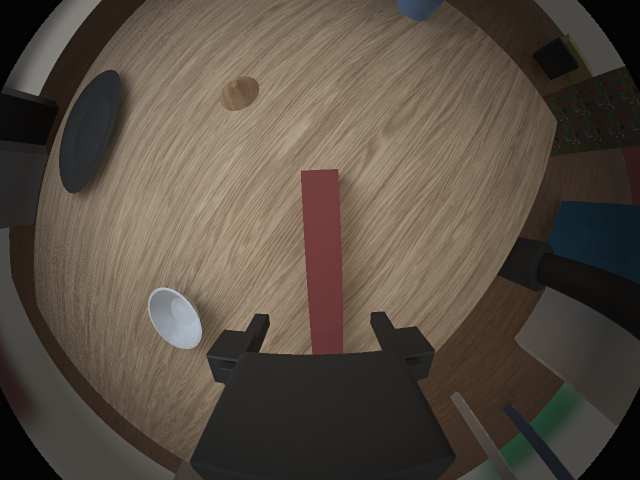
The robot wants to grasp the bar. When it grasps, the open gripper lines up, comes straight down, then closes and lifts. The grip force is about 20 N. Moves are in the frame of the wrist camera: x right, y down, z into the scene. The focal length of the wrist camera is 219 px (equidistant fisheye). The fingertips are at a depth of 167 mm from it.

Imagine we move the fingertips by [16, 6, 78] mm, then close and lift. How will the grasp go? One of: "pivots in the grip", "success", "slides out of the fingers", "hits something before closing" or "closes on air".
success

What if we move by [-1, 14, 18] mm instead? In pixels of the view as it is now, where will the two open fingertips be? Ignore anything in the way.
[274, 326] and [363, 324]

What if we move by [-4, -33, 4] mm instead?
[265, 278] and [365, 276]
